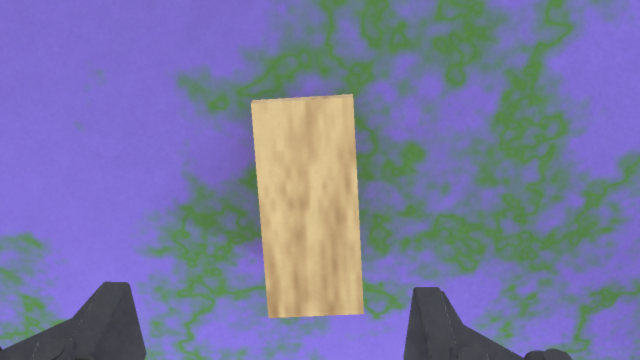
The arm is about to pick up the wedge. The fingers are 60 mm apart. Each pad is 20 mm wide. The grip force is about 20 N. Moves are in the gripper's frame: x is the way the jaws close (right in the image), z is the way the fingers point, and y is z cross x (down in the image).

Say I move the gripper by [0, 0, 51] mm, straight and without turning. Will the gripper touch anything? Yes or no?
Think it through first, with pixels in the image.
Path of the gripper's tip: [273, 321] to [288, 198]
Height above the table: 72 mm to 21 mm
Nothing is in the way.
Answer: No
